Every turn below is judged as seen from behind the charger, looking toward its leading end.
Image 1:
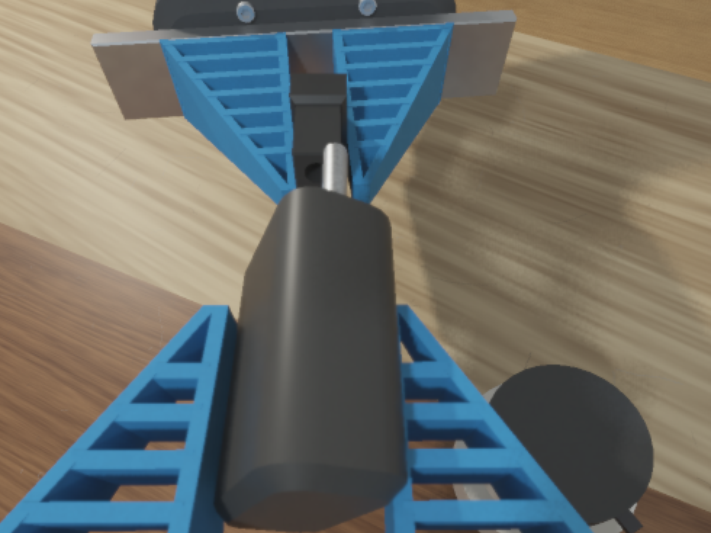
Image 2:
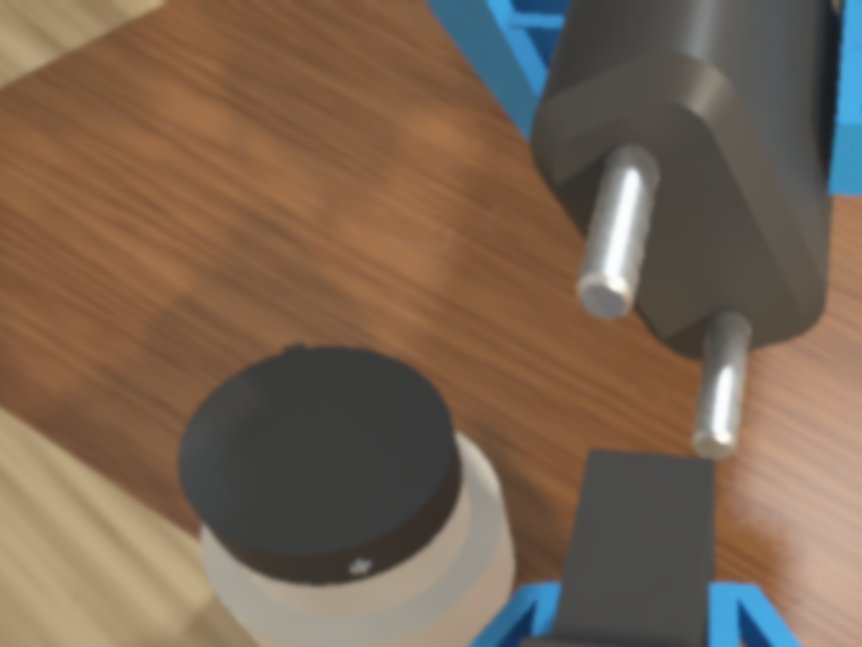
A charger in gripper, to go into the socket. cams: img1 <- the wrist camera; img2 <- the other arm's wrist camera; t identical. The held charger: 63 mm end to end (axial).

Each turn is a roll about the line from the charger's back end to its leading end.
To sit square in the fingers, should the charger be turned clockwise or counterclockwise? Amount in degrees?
26° counterclockwise
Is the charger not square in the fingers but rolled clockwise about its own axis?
Yes
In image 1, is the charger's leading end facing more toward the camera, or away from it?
Away
